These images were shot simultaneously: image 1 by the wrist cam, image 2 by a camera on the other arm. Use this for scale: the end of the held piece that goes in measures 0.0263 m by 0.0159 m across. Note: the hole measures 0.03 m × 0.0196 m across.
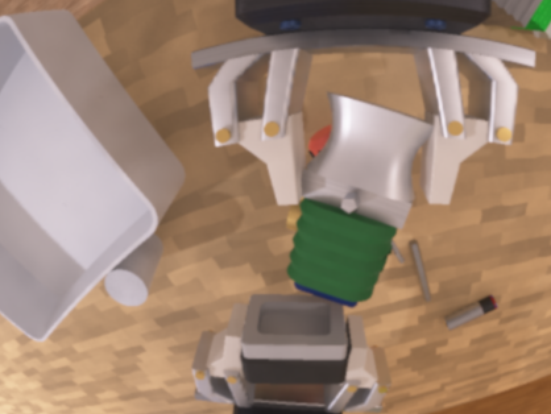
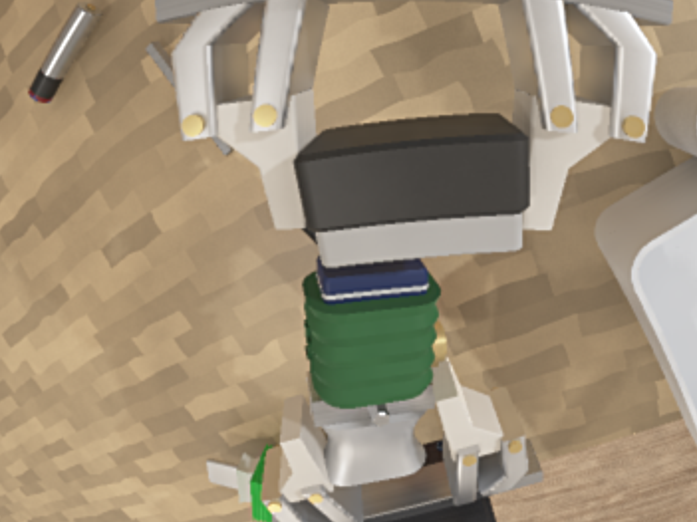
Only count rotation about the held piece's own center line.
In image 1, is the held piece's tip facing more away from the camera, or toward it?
away
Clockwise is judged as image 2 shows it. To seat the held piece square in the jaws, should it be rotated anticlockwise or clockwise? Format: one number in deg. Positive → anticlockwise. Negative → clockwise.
-10
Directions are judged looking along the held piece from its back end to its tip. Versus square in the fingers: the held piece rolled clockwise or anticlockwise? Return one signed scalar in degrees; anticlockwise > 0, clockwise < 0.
-10
